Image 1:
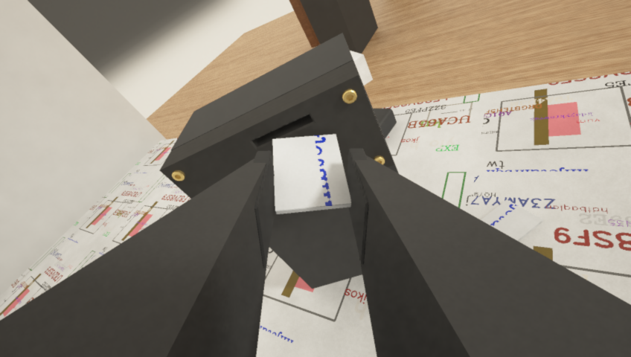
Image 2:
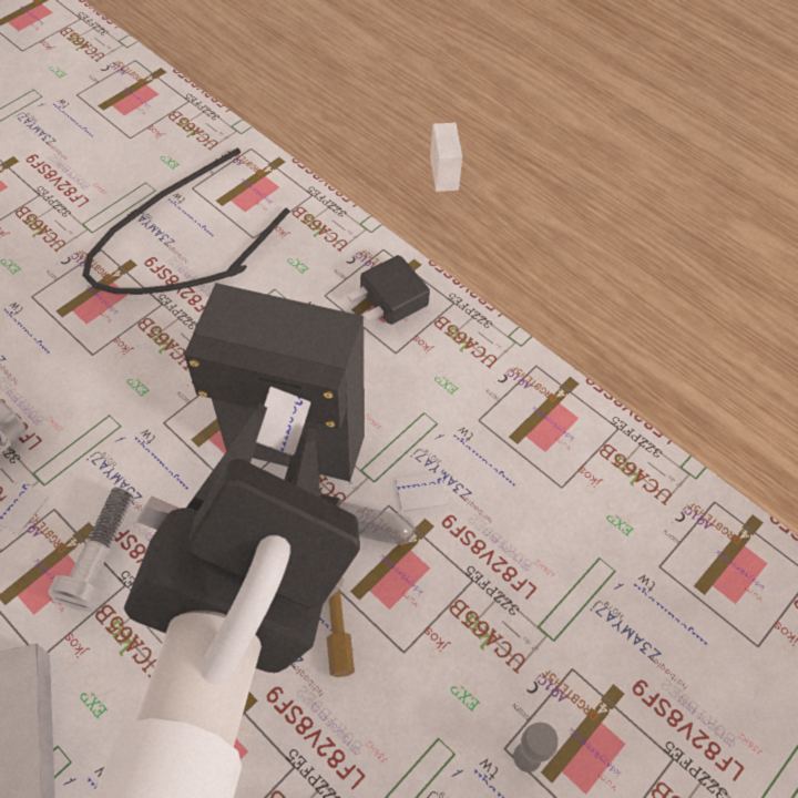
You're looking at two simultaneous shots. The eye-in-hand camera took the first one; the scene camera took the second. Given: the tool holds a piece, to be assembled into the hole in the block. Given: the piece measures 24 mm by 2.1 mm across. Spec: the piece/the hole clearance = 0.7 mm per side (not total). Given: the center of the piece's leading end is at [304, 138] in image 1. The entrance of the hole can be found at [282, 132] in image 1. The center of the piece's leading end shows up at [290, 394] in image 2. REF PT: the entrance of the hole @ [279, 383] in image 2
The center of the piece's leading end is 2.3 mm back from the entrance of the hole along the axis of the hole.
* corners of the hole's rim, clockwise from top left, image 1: [251, 141], [309, 115], [313, 122], [256, 148]
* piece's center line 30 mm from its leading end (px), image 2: [274, 444]
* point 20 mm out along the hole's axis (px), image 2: [267, 413]
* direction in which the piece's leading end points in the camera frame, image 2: [0.26, -0.91, 0.31]
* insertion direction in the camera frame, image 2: [0.25, -0.83, 0.50]
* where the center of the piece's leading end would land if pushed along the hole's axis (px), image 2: [291, 391]
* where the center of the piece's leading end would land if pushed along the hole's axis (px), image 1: [304, 135]
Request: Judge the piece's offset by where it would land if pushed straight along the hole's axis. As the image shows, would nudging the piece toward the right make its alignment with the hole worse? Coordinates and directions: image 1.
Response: Yes
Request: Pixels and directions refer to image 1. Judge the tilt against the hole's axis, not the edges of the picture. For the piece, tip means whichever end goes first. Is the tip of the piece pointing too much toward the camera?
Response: Yes
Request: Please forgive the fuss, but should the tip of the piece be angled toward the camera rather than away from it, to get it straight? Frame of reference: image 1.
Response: No
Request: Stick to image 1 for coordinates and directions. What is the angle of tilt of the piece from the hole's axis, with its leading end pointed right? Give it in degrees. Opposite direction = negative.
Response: -5.8
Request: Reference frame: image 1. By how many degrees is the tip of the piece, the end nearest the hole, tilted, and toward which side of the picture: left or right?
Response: 5.8° to the left
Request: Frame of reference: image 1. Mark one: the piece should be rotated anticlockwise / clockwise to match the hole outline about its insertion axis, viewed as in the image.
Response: anticlockwise
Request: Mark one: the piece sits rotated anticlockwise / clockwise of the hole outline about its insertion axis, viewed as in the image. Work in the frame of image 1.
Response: clockwise
